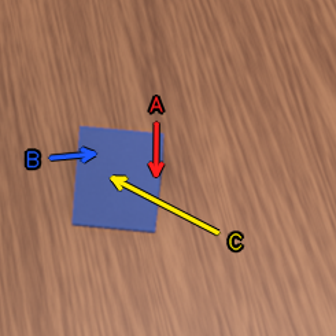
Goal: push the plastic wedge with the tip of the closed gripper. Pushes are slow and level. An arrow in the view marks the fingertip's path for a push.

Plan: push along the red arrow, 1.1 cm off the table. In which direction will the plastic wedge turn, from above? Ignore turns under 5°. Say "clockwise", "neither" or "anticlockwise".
clockwise

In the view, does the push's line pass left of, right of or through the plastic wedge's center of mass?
Right of it

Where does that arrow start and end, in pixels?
From (156, 123) to (156, 174)
